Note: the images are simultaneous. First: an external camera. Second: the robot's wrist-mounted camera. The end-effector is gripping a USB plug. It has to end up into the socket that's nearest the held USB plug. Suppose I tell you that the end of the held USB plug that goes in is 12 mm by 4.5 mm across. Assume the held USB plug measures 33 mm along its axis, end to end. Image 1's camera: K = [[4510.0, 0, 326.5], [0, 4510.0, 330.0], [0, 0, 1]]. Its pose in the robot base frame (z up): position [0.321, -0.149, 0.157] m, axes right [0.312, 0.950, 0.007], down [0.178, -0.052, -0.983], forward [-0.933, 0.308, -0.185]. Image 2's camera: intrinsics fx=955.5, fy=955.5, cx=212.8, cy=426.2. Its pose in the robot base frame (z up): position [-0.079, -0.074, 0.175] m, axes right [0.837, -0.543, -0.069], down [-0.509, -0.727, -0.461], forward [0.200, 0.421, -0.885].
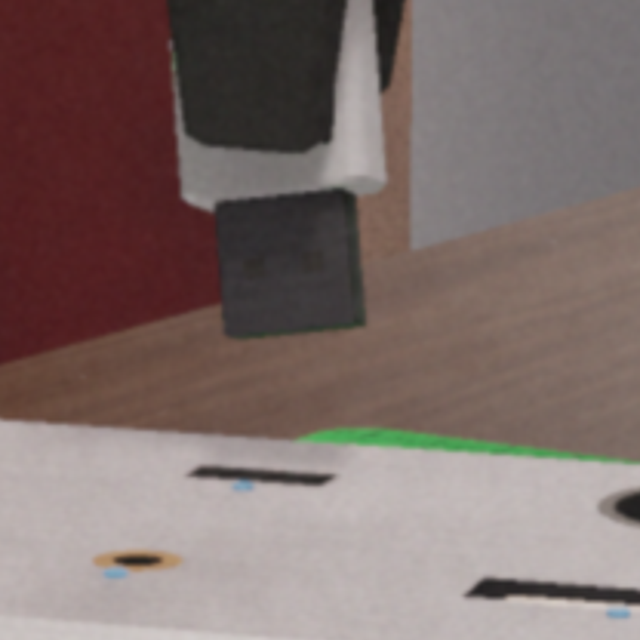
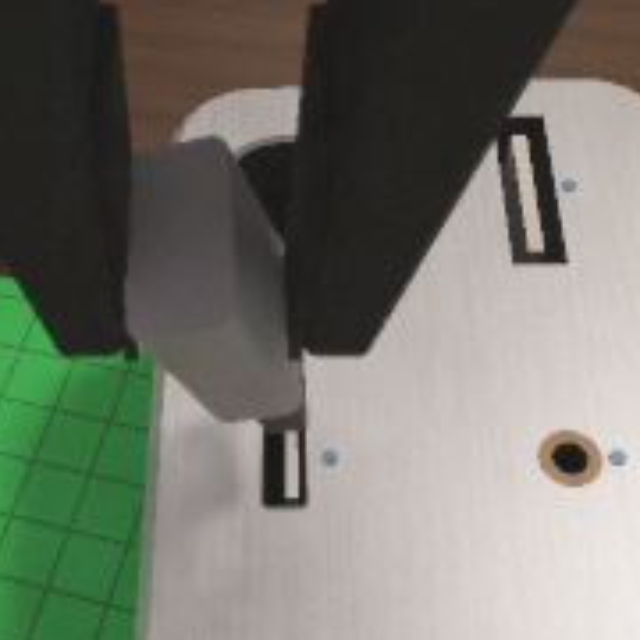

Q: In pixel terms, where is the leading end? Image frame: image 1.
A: [295, 332]
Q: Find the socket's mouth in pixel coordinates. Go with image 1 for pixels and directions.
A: [261, 476]
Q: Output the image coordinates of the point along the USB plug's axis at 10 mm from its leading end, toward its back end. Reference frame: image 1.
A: [286, 219]
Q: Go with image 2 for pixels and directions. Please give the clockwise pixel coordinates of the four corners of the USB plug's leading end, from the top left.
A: [263, 334], [302, 328], [308, 430], [268, 435]
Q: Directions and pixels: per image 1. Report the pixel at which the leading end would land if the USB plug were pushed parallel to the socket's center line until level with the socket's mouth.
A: [294, 478]
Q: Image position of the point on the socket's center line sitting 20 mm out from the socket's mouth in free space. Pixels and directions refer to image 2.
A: [284, 373]
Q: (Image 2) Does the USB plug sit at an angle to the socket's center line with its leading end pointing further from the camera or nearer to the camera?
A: further
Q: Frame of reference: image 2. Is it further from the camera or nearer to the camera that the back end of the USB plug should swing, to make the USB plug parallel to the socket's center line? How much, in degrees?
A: further, 9°
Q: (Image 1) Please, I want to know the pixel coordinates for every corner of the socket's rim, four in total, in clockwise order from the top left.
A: [184, 477], [202, 465], [338, 475], [321, 487]
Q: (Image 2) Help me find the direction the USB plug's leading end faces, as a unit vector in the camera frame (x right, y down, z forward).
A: [0.32, 0.30, 0.90]
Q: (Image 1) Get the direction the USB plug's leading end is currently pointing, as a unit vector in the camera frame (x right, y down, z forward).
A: [0.08, 0.99, -0.10]
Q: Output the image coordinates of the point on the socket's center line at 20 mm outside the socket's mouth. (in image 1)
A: [262, 253]
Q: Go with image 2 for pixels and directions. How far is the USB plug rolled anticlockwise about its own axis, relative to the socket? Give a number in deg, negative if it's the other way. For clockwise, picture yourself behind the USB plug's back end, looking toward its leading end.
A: +2
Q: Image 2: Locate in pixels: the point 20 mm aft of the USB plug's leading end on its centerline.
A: [230, 306]
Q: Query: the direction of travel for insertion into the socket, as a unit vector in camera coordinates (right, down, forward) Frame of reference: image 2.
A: [0.07, 0.46, 0.88]
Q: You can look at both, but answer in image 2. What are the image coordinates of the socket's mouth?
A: [284, 458]
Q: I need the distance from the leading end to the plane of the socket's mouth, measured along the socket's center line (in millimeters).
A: 13 mm
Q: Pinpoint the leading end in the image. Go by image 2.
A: [285, 381]
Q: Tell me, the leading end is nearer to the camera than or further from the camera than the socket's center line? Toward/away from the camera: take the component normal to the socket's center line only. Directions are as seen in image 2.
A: further
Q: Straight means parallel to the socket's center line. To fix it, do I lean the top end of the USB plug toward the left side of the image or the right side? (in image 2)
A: Right side
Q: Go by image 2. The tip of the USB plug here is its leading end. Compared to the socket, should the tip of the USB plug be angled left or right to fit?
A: Left.
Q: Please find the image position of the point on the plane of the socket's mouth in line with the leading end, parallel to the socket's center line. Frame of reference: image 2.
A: [285, 435]
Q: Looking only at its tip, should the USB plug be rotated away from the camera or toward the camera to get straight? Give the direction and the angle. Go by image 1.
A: Away from the camera, 17°
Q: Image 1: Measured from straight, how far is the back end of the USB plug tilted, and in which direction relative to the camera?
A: 17°, away from the camera
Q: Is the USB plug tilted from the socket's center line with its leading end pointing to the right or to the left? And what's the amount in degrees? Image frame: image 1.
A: right, 5°
